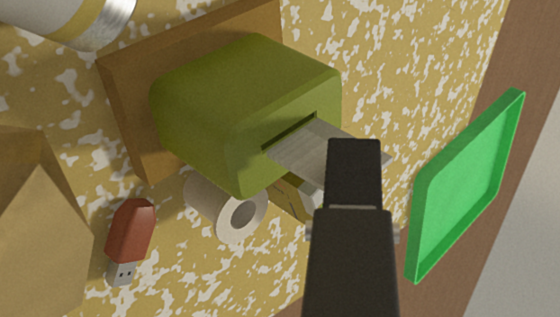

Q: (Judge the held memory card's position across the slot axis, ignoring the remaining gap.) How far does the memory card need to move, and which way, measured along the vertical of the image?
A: 0.9 mm toward the top
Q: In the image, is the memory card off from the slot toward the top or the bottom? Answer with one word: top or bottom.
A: bottom
